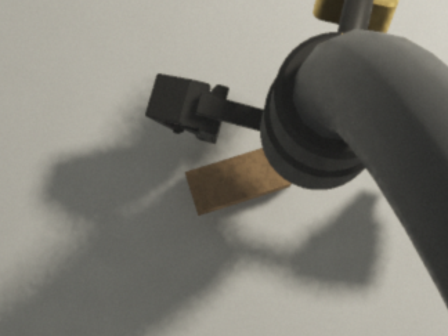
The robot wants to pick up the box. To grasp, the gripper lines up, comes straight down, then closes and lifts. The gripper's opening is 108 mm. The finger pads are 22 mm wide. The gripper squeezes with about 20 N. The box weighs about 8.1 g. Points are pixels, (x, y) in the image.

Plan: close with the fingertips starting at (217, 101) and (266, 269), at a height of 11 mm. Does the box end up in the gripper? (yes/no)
yes
